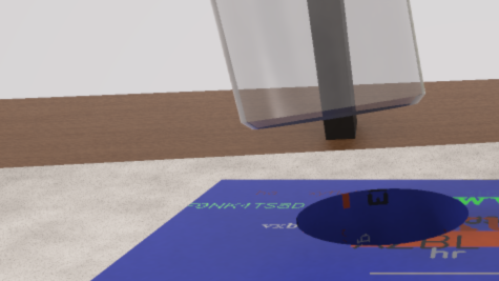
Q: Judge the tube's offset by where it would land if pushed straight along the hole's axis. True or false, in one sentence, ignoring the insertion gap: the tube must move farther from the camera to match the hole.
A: True, it must move farther from the camera.

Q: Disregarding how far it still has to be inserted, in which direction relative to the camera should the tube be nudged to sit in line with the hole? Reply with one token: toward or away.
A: away

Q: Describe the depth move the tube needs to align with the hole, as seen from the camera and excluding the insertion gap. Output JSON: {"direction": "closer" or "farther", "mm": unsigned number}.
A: {"direction": "farther", "mm": 1}

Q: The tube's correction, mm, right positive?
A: 5 mm

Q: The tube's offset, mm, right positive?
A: -5 mm

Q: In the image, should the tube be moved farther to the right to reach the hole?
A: Yes

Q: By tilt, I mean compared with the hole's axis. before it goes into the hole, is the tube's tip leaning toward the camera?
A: yes

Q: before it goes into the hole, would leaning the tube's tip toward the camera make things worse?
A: yes

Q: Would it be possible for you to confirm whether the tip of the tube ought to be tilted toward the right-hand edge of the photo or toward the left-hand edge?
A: It ought to be tilted toward the left-hand edge.
